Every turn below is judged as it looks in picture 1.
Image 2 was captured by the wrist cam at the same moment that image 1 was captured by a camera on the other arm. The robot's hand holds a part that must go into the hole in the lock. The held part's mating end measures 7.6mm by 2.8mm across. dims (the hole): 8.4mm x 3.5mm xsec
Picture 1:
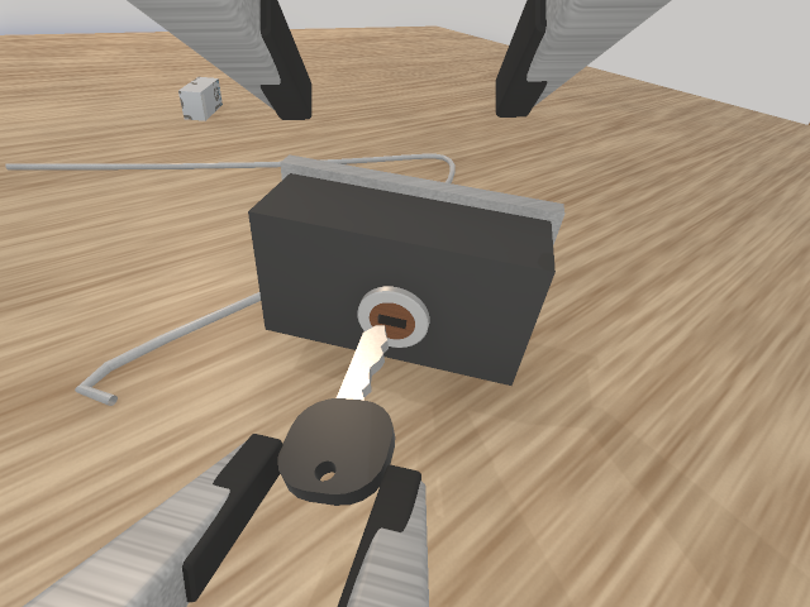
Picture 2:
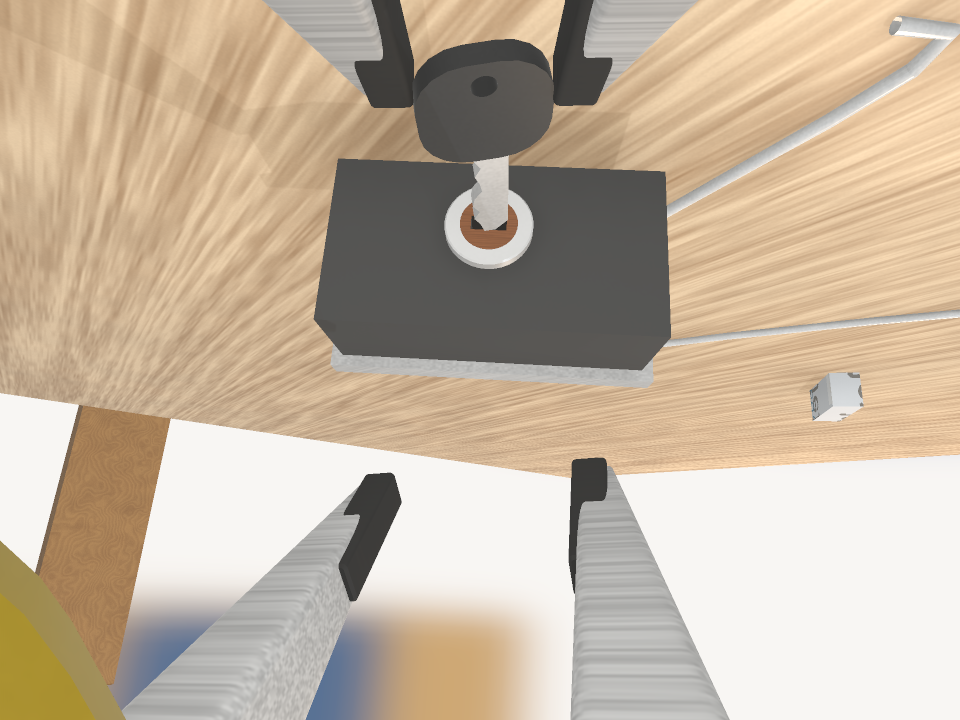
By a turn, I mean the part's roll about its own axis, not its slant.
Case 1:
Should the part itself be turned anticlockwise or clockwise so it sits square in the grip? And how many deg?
8° clockwise
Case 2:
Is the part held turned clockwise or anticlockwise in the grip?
Anticlockwise
